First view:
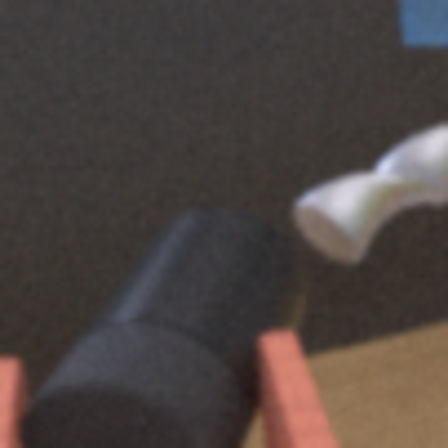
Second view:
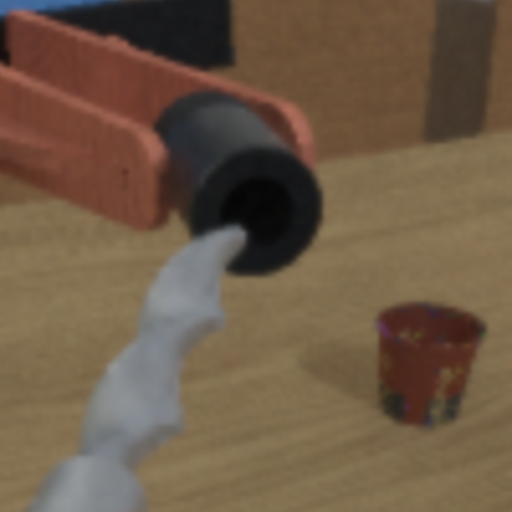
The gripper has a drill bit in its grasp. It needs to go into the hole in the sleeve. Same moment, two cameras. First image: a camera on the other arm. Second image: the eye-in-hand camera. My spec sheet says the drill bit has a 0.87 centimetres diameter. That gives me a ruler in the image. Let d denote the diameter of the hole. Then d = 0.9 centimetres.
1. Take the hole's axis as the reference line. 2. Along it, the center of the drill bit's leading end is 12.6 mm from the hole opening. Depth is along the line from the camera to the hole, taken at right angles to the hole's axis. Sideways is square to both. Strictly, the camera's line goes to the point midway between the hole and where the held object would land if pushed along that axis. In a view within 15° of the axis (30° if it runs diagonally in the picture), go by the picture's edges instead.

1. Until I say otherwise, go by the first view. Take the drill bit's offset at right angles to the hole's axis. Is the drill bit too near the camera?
Yes
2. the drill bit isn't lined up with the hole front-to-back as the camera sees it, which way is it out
forward, toward the camera
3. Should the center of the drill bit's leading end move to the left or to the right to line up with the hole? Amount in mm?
Left, 6.8 mm
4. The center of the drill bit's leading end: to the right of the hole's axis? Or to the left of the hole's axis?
Right
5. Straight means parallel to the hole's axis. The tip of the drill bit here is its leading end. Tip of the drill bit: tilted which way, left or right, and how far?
20° to the left
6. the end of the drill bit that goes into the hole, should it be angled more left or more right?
right
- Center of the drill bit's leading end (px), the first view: (325, 232)
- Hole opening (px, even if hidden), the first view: (225, 282)
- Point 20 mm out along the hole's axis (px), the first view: (268, 205)
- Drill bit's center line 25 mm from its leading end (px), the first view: (430, 170)
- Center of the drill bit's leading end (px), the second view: (213, 251)
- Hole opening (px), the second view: (257, 212)
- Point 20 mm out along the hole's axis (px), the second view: (296, 263)
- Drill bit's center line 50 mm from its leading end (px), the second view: (100, 487)
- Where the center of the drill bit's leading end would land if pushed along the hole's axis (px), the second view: (193, 220)
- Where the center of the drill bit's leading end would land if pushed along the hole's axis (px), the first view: (302, 285)
